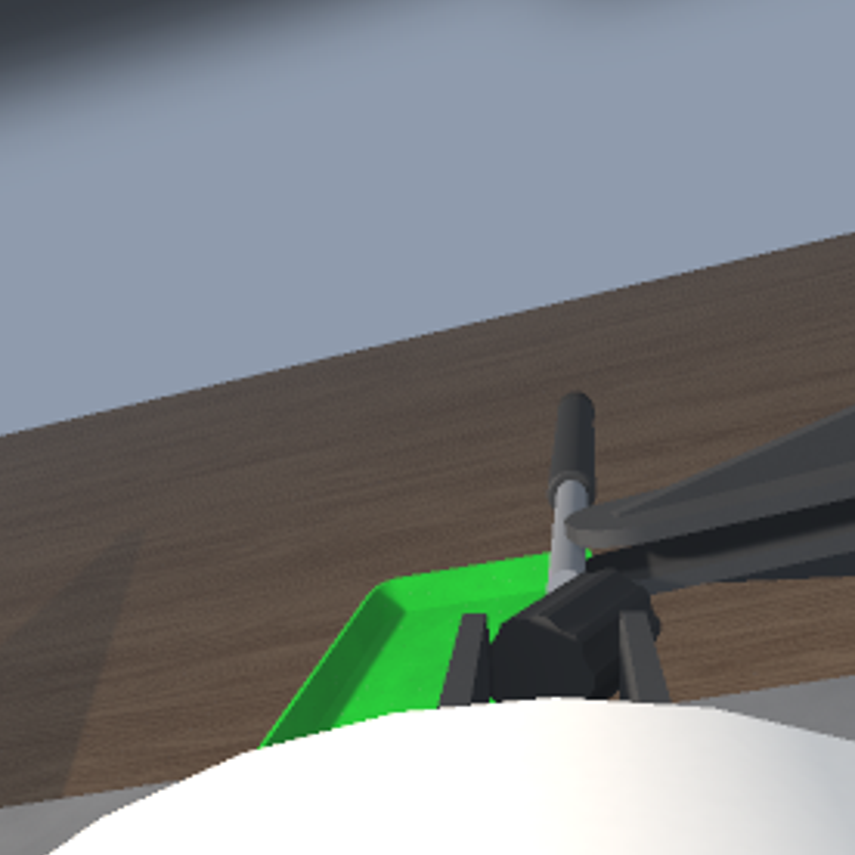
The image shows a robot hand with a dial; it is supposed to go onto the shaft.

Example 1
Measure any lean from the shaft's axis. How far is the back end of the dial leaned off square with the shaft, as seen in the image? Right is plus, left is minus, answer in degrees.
-25°
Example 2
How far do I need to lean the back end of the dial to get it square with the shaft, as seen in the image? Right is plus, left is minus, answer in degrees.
25°
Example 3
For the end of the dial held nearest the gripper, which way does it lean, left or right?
left
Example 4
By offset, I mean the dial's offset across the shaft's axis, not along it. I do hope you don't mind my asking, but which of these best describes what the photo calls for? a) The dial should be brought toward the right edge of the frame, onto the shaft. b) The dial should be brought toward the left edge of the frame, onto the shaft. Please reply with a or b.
b
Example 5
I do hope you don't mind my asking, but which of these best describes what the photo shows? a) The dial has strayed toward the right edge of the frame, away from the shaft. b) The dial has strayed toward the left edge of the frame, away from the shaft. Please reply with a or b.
a
